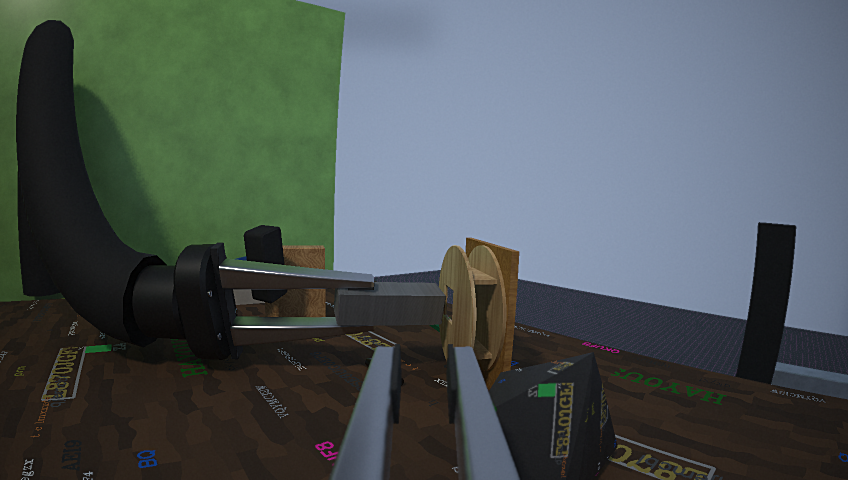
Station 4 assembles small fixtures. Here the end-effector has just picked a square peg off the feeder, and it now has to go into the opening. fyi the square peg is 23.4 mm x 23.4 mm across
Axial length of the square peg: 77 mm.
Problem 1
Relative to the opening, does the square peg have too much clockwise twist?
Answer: Yes.

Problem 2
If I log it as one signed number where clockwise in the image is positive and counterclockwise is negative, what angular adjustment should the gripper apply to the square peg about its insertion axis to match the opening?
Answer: -12°

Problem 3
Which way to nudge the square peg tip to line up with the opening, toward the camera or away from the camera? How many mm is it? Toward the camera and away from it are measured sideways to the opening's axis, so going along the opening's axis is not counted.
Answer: Can't tell exactly from this view: somewhere between 10 mm toward and 2 mm away. I'd look again from closer, or from another side.

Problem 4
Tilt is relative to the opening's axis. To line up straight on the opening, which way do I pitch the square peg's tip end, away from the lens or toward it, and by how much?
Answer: Toward the lens, 8°

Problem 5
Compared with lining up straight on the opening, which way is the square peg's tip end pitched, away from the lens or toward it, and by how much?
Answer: Away from the lens, 8°

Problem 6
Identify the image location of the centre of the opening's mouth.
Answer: (448, 303)

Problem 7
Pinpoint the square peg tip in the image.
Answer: (439, 303)

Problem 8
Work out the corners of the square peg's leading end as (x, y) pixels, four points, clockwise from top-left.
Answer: (436, 284), (446, 296), (441, 322), (432, 309)

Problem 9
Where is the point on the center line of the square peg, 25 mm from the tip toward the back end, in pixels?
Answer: (407, 303)

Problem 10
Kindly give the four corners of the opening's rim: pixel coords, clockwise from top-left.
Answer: (444, 285), (452, 291), (451, 323), (443, 314)

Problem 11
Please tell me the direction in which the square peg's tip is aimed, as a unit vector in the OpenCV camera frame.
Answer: [0.95, 0.05, 0.32]

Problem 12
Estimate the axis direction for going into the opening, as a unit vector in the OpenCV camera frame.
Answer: [0.98, 0.01, 0.20]

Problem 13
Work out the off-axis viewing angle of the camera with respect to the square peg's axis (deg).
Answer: 69°

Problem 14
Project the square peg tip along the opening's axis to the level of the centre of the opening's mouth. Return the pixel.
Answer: (447, 303)
